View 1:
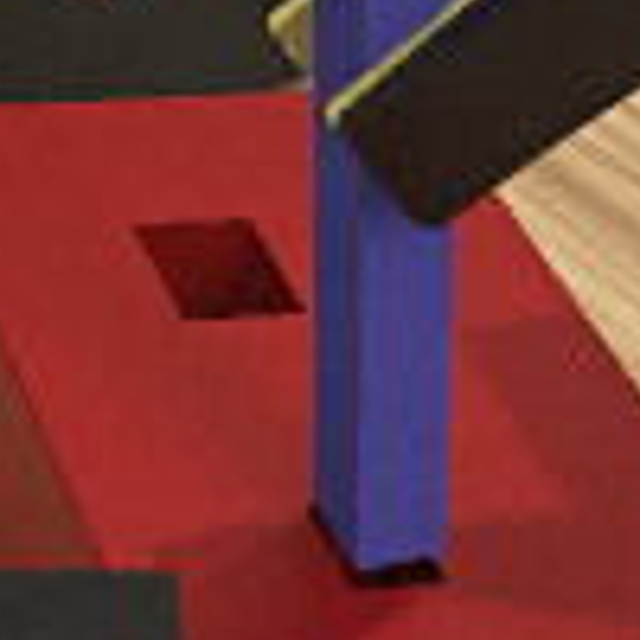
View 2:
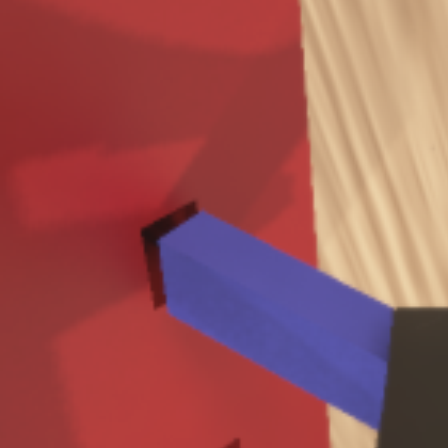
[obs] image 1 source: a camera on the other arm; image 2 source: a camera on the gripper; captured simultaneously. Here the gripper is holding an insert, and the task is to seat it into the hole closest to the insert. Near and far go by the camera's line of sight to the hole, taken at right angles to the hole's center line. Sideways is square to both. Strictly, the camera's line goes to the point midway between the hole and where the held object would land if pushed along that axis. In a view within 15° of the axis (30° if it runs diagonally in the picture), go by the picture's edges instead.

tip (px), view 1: (378, 523)
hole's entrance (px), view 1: (375, 543)
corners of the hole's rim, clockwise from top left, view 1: (303, 504), (398, 497), (448, 582), (351, 591)
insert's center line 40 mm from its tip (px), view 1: (384, 102)
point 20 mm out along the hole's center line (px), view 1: (410, 346)
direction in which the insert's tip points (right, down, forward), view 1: [0.05, 0.78, 0.62]
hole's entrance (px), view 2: (175, 255)
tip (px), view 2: (185, 262)
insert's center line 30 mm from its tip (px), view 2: (367, 360)
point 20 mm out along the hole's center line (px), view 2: (278, 322)
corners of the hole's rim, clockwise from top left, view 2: (140, 229), (196, 199), (207, 279), (154, 310)
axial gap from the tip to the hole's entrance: 2 mm
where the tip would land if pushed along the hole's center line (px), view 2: (175, 255)
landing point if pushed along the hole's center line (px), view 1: (375, 542)
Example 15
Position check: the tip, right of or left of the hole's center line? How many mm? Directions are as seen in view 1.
0 mm
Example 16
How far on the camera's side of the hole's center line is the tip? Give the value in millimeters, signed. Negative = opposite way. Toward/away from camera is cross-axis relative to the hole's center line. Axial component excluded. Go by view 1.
0
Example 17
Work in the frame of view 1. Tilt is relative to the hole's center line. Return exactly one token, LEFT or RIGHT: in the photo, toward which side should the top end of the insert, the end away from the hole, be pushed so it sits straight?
RIGHT
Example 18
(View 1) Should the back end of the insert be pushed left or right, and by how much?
Right, 8°
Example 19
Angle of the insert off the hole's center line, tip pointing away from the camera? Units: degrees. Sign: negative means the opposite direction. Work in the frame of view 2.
-6
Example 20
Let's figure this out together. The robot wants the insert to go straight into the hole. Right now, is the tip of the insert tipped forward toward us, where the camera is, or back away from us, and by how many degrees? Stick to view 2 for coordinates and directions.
Forward toward us, 6 degrees.
